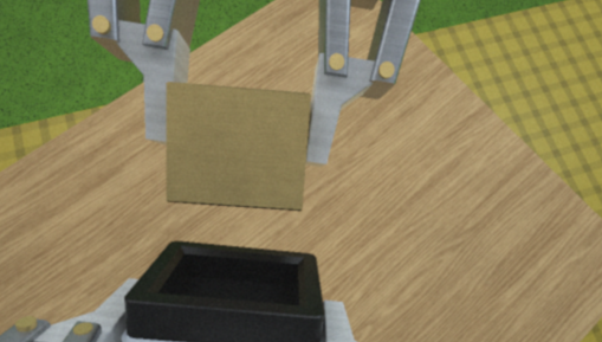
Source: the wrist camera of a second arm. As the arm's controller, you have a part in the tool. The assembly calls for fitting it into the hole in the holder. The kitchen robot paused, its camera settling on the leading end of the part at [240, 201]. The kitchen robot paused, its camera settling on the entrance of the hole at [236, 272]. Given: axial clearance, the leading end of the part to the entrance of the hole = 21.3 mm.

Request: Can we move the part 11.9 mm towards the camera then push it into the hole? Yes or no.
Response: No. Swing the part's tail end 9° towards the camera, pivoting on its leading end. Then make that move, and guide it straight in.
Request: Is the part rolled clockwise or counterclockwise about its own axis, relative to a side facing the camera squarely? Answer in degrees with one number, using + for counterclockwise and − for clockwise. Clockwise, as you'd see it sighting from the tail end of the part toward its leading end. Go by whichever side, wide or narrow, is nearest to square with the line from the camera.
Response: -7
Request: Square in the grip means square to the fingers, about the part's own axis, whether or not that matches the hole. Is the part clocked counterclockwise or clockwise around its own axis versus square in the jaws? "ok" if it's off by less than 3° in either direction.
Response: ok
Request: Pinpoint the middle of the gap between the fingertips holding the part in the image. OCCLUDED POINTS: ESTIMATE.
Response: [240, 153]
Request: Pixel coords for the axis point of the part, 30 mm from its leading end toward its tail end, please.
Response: [244, 110]
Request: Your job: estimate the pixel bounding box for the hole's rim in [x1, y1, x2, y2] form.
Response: [155, 248, 299, 302]
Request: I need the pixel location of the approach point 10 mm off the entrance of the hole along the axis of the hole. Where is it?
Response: [237, 245]
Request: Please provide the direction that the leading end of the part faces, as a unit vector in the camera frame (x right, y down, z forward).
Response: [-0.07, 0.98, 0.21]
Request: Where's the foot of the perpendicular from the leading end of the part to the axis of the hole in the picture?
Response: [239, 212]
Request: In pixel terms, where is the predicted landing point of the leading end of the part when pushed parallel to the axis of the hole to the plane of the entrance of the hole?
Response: [237, 257]
